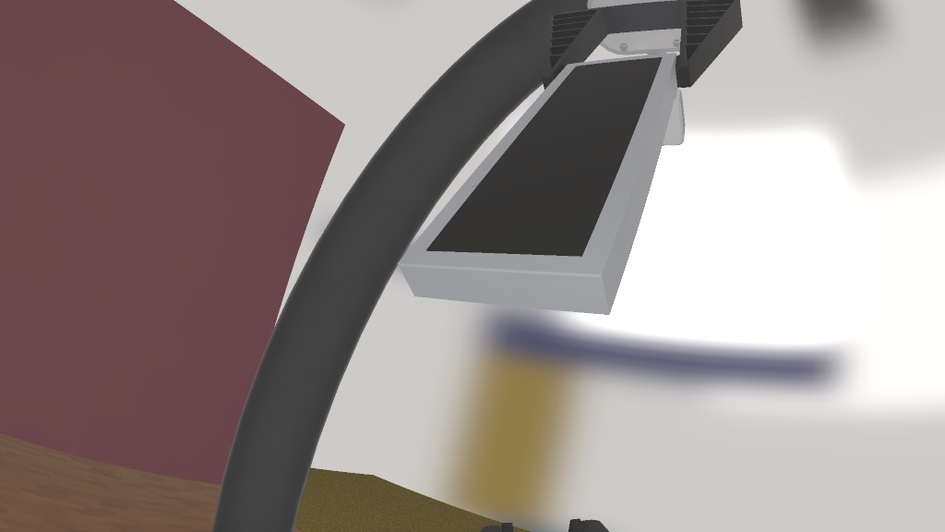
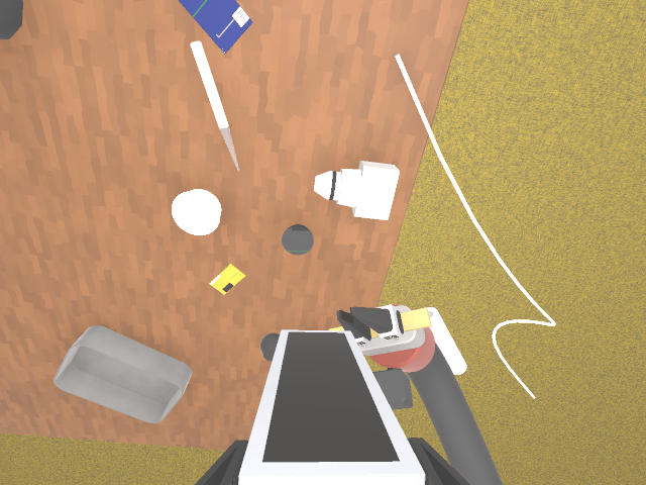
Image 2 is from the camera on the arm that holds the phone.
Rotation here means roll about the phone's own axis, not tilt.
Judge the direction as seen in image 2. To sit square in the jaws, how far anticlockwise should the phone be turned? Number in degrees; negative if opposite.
2.4

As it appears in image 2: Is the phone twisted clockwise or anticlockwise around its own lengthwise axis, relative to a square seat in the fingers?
clockwise

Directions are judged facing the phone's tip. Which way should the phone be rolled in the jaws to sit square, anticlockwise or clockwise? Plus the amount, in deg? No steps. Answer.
2.4 deg clockwise

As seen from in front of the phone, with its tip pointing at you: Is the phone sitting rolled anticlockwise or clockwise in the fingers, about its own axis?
anticlockwise
